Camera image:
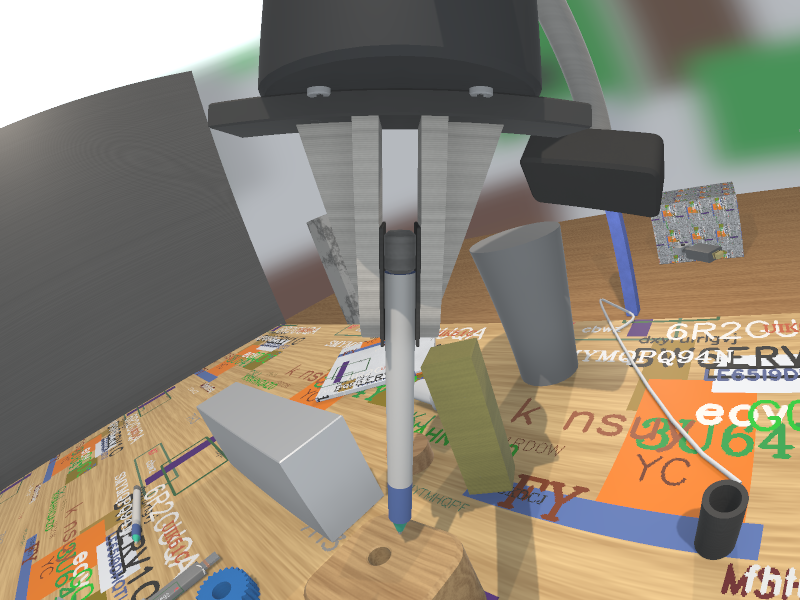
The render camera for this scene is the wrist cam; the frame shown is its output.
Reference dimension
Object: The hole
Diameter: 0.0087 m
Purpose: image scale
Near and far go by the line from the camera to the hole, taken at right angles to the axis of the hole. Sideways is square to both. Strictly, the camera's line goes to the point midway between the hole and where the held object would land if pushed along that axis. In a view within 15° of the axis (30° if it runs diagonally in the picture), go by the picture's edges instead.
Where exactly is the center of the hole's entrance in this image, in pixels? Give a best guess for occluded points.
[378, 555]
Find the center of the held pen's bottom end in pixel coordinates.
[400, 533]
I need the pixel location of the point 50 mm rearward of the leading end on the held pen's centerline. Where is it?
[400, 410]
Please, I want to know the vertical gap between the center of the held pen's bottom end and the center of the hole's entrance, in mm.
9.7 mm
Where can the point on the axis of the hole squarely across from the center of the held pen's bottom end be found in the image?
[368, 539]
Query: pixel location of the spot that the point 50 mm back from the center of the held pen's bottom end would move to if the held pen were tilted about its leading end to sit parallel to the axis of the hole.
[336, 418]
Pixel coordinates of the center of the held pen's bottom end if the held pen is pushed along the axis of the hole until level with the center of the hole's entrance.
[409, 550]
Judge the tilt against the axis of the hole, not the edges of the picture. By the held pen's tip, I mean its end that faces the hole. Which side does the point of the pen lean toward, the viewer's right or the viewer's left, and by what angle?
The viewer's left, 18°
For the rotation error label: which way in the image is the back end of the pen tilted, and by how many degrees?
Right, 18°
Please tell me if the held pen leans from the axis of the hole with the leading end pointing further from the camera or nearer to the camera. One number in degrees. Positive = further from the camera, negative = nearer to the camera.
9
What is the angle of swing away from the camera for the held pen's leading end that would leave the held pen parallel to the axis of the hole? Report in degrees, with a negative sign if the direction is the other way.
-9
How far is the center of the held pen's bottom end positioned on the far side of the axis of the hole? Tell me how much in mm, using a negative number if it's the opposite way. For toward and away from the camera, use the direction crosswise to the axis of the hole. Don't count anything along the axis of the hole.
-5.4
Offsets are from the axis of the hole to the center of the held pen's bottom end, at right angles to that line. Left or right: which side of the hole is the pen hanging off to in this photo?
right
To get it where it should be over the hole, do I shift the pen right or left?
left
